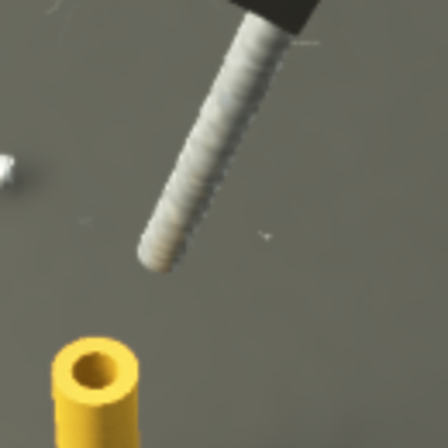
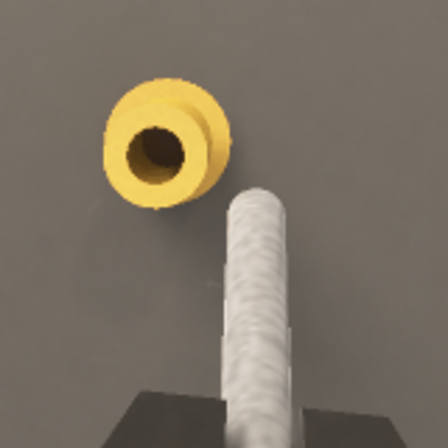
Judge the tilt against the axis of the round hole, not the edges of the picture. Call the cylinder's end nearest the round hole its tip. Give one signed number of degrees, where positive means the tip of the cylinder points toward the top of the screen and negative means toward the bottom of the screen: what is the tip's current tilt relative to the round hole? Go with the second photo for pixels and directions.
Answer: 16.7
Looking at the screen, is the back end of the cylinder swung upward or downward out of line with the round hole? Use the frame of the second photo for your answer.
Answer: downward
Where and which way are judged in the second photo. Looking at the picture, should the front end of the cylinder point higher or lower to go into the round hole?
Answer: lower
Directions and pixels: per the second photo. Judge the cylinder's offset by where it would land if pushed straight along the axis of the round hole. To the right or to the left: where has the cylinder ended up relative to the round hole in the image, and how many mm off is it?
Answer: To the right, 9 mm
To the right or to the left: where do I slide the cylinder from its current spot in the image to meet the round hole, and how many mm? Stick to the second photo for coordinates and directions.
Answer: To the left, 9 mm
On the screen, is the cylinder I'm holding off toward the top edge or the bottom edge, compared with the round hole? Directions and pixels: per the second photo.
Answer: bottom
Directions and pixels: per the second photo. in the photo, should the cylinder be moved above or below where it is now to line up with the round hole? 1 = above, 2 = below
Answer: 1
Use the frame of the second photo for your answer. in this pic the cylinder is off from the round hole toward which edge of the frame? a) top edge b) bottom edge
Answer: b
